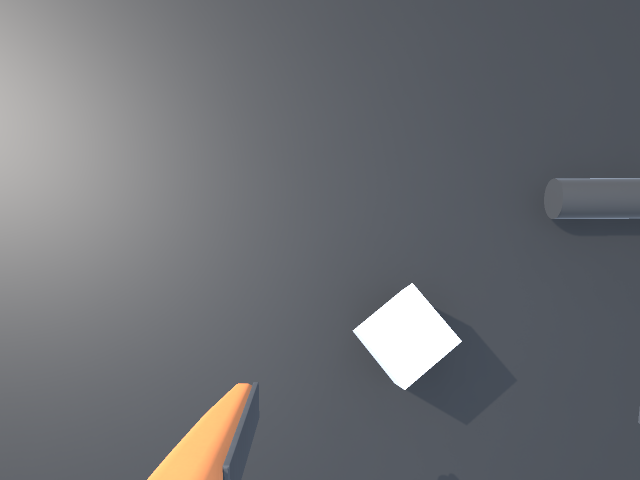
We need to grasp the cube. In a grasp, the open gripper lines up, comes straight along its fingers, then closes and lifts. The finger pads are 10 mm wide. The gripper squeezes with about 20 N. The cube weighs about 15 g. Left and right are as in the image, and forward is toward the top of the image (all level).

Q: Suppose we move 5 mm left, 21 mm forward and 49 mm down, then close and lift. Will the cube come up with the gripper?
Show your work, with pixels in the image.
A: Open fingertips: [267, 325] and [534, 327]
Their height above the table: 11 mm
Way in: clear.
The fingers overlap it by 17 mm from their tips.
Width at the pads: 35 mm
Once gripped, the pads press on it head-on.
Weight: about 15 g
Center of mass: [403, 335]
The pads can hold that.
Answer: Yes.
